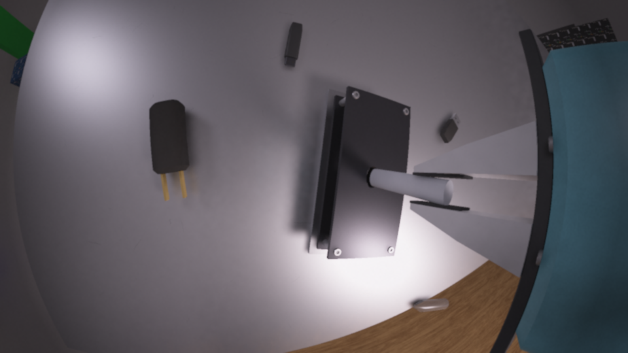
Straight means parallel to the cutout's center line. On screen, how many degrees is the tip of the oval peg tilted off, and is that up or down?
4.7°, up
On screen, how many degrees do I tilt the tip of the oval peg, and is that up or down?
4.7°, down
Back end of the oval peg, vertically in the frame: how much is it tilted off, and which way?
4.7°, down
